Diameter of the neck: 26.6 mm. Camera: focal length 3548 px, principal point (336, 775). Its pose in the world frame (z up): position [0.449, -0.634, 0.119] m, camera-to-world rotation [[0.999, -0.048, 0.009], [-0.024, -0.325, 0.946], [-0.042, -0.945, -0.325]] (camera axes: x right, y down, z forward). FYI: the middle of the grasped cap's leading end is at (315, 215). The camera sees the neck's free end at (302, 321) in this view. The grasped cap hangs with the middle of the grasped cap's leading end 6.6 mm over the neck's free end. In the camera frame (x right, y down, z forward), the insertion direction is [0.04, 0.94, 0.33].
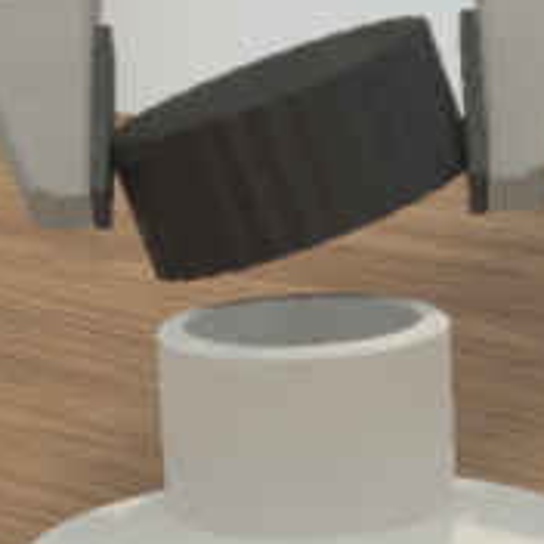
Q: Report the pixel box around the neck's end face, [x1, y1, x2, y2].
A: [163, 293, 442, 351]

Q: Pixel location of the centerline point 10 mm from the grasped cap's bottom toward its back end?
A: (278, 115)

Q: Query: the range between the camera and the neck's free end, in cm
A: 32.4 cm

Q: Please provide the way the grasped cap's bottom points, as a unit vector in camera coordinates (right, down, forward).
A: [0.35, 0.89, 0.31]

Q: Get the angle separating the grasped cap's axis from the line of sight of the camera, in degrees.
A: 81 degrees

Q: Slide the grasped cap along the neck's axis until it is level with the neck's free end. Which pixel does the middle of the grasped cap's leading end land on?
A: (318, 284)

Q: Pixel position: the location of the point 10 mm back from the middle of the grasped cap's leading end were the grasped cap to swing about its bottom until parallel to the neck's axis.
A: (310, 109)

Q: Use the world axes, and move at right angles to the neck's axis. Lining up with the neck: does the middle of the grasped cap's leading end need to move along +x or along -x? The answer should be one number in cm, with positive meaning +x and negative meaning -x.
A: -0.17

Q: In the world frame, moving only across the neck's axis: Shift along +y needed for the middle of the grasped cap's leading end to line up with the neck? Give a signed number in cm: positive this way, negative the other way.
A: -1.69

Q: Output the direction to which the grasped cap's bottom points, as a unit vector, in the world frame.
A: [0.31, -0.01, -0.95]

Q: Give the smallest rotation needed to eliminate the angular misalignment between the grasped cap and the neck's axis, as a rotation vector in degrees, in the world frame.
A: [0, 18, 0]

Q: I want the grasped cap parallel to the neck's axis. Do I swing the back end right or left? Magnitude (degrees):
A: Right, 18 degrees

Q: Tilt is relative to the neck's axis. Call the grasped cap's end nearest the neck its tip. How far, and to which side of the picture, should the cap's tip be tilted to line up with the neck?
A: 18° to the left

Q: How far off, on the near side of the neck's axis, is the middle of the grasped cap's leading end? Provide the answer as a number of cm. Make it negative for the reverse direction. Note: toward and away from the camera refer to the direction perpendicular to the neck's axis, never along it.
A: -1.69

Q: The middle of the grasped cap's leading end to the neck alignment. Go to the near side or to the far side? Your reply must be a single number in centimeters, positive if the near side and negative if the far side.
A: 1.69

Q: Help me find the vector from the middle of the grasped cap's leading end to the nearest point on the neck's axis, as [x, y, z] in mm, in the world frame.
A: [-1.7, -16.9, 0.0]
